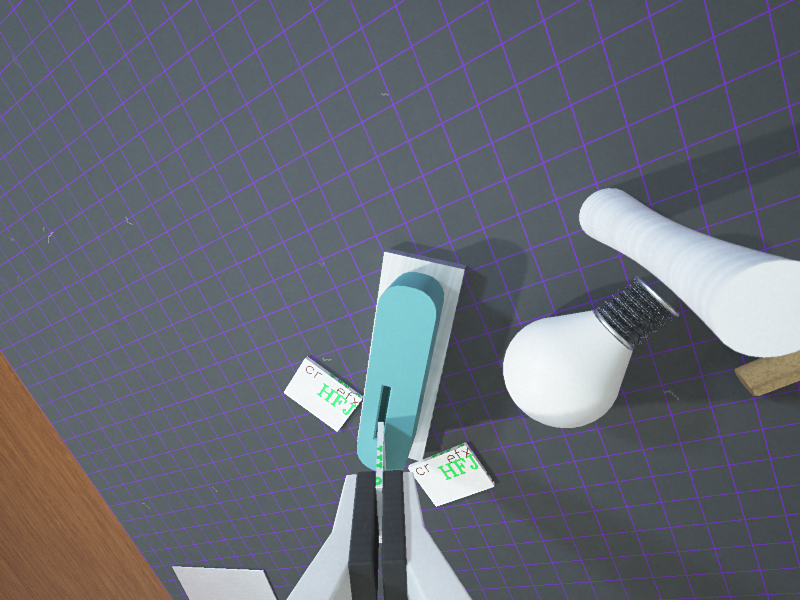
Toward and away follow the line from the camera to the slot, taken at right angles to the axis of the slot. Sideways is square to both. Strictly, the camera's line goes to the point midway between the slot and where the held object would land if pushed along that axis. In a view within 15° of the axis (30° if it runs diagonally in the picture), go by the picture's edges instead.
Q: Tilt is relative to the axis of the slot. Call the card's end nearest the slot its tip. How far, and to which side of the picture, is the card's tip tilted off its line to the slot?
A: 15.6° to the left

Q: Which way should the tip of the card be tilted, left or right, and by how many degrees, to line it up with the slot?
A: Right, 15.6 degrees

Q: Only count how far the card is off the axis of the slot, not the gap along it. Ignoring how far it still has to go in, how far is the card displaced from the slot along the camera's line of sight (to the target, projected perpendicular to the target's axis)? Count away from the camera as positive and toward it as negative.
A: +13.5 mm

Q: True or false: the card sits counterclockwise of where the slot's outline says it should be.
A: True.

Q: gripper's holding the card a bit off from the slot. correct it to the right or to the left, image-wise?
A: to the left

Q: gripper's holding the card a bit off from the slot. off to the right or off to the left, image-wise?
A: to the right
